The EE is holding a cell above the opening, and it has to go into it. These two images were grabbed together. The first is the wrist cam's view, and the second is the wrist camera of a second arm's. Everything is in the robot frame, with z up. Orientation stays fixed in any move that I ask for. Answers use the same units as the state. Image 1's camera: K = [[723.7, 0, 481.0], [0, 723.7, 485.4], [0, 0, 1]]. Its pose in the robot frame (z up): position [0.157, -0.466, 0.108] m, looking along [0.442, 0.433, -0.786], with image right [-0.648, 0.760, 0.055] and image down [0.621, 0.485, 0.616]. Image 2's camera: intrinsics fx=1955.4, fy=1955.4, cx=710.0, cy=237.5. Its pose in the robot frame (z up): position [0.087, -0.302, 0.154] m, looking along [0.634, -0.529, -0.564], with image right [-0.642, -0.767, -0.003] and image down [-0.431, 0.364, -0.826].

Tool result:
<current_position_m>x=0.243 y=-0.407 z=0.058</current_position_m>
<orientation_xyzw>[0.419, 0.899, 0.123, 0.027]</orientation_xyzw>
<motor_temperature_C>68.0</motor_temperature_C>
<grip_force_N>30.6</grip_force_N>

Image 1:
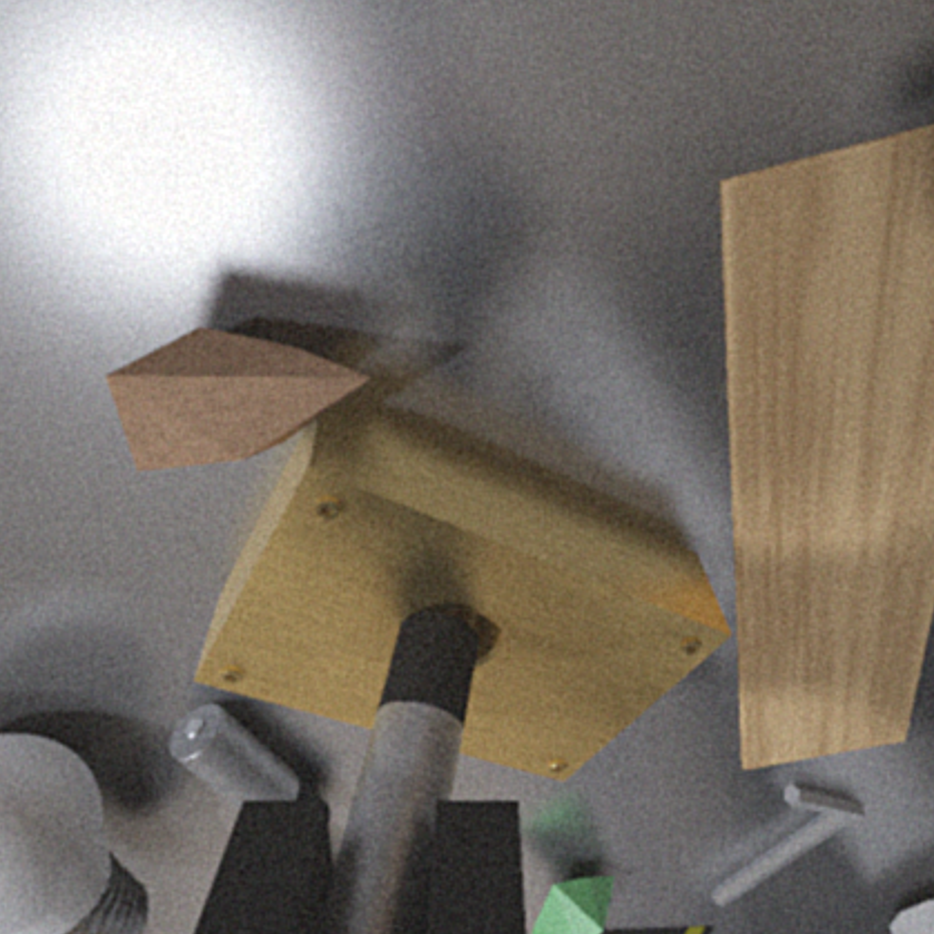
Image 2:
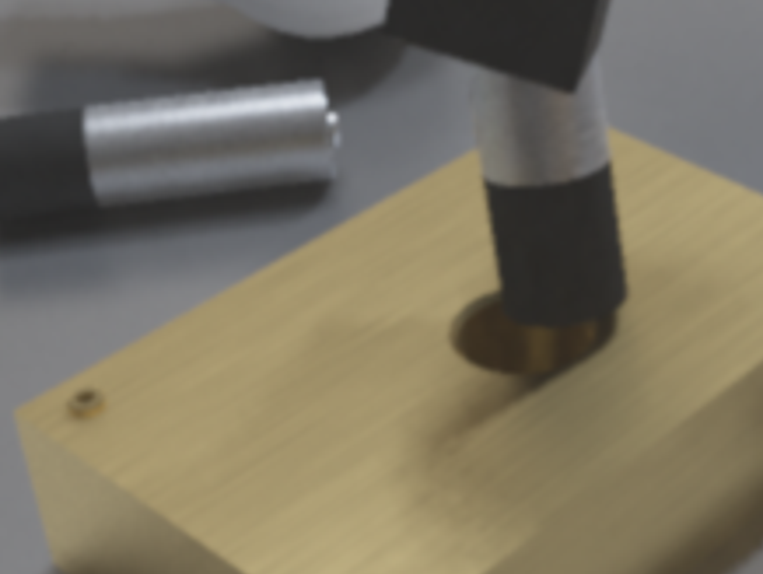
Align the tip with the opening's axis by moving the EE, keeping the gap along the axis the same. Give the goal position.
x=0.244 y=-0.402 z=0.058
